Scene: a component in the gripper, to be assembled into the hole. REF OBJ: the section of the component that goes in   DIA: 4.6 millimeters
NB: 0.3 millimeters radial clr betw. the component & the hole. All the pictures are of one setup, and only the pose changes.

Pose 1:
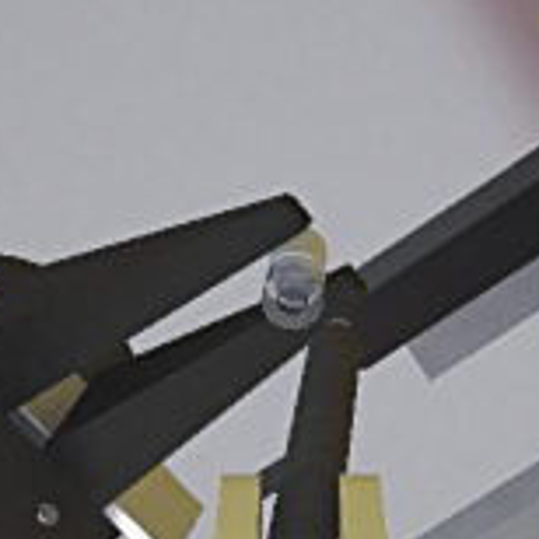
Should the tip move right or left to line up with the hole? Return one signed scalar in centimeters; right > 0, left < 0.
-0.84
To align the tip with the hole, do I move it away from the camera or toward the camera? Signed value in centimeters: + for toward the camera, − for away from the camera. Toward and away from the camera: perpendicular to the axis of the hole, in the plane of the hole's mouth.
0.40
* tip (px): [338, 329]
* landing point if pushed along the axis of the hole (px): [338, 326]
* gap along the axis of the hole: 0.14 cm

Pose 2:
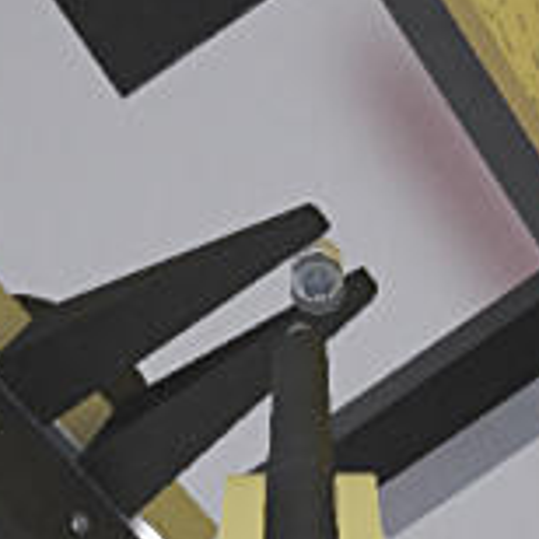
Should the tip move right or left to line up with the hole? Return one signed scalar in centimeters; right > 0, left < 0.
0.32
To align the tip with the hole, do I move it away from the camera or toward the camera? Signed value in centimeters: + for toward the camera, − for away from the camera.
0.01
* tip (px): [300, 335]
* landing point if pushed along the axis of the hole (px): [301, 289]
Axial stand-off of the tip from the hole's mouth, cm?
Hard to tell at this size: probably 1.00 to 3.50 cm. A closer look would settle it.

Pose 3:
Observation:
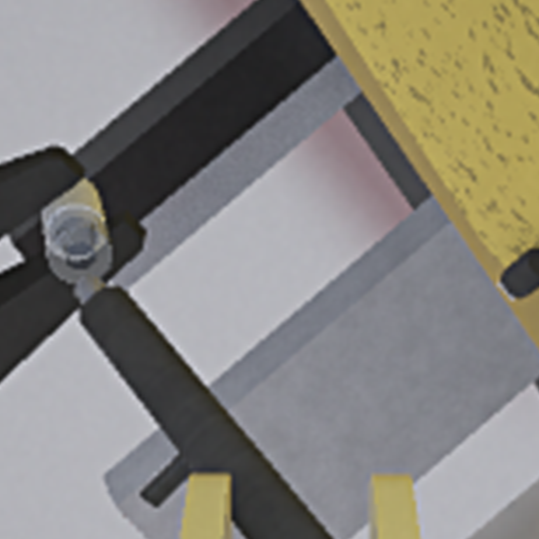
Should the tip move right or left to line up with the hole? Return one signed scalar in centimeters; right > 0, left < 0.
-0.01
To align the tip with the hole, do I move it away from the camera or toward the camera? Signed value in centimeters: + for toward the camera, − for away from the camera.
0.00
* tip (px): [87, 286]
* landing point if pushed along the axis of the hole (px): [81, 256]
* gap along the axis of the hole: 1.13 cm

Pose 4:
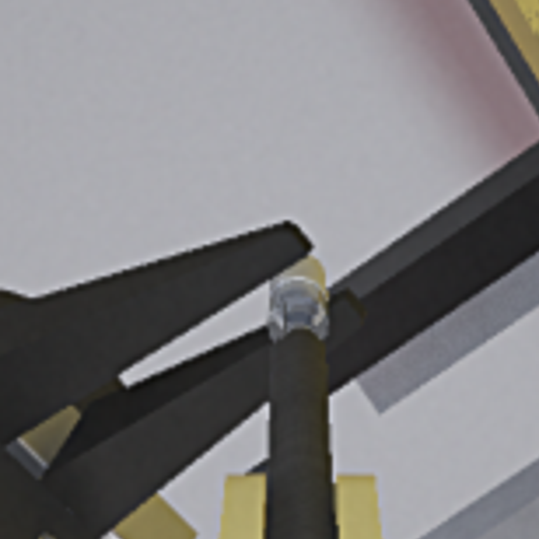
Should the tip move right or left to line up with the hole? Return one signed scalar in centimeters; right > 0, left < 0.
0.00
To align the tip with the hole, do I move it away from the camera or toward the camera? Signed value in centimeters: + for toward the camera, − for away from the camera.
0.00
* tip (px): [298, 335]
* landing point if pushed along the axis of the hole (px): [298, 324]
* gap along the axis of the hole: 0.45 cm

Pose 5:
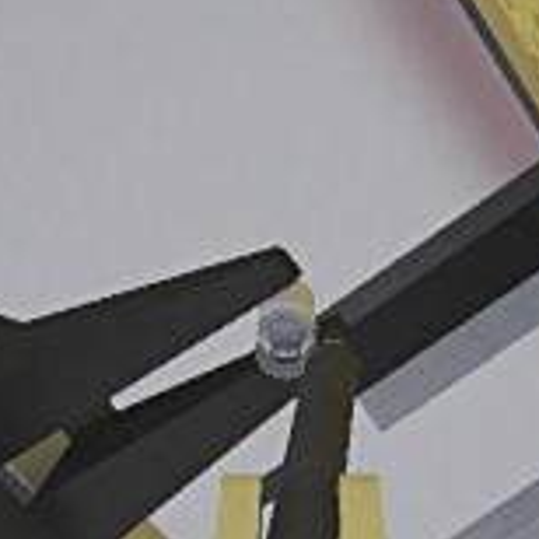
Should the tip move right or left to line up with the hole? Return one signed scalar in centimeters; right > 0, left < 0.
-0.85
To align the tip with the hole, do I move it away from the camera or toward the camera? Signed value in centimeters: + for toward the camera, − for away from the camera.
0.00
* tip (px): [334, 351]
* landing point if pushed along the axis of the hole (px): [334, 350]
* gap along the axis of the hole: 0.04 cm

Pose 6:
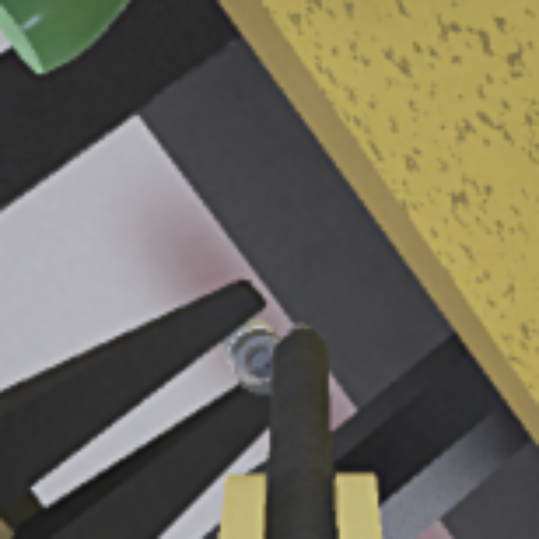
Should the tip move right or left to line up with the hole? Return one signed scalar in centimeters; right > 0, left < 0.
-0.54
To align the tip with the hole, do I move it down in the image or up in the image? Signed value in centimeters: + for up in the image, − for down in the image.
-0.67
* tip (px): [300, 335]
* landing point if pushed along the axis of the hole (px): [293, 328]
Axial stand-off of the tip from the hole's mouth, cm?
Hard to tell from nearly end-on: probably 0.00 to 1.20 cm. A look from the side would settle it.

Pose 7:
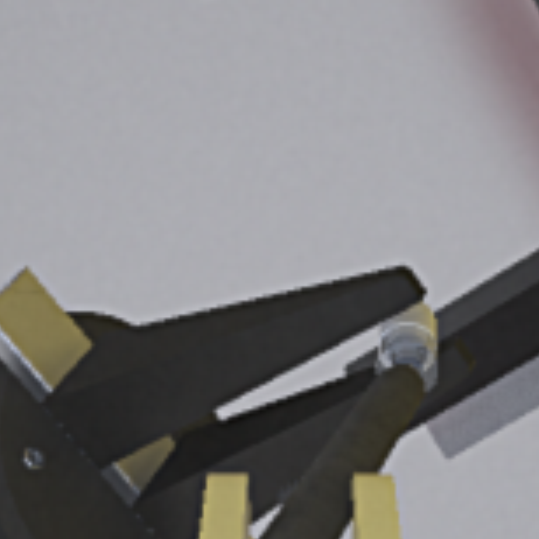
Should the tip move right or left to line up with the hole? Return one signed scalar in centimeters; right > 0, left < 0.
0.00
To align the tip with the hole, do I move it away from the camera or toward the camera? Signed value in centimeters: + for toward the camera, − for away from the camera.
0.00
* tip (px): [407, 375]
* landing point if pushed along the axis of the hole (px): [407, 370]
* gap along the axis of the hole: 0.24 cm

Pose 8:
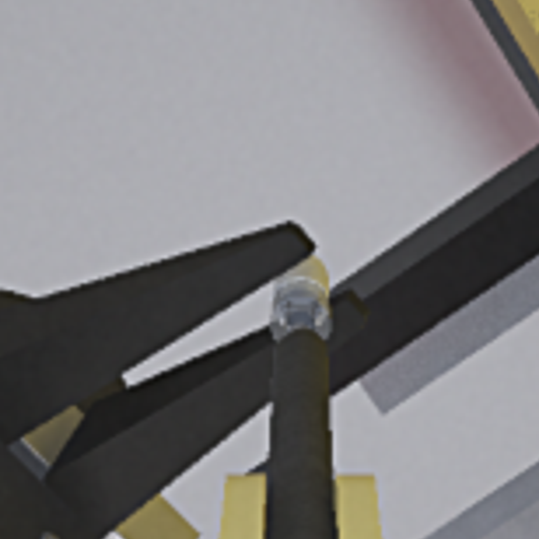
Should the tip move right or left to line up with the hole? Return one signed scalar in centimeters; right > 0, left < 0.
0.00
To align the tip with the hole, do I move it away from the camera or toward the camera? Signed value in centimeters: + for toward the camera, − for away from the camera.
0.00
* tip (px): [300, 335]
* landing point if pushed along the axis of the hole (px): [300, 324]
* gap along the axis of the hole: 0.46 cm
